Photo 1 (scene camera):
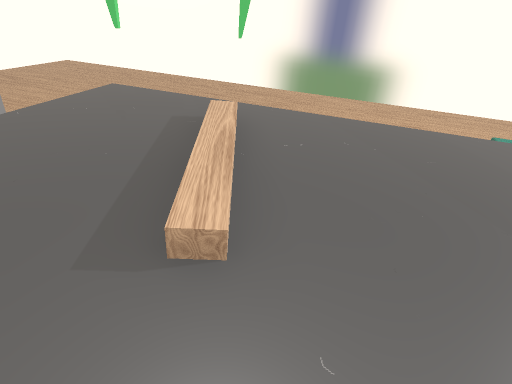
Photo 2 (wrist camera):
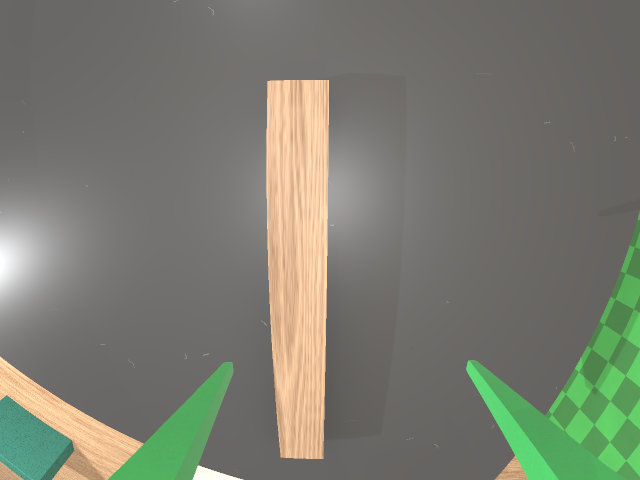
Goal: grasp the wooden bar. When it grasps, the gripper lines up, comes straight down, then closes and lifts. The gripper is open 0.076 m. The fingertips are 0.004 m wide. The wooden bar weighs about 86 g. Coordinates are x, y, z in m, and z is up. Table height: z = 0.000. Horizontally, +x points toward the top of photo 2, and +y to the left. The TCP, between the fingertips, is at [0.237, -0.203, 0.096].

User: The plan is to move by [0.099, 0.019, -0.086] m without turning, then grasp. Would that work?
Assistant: Yes.

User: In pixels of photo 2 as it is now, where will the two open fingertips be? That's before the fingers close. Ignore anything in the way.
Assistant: [235, 100] and [379, 99]

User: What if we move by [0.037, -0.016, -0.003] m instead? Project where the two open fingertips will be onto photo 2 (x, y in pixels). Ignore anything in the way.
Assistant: [277, 252] and [522, 253]

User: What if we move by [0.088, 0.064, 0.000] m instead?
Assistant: [51, 103] and [262, 68]
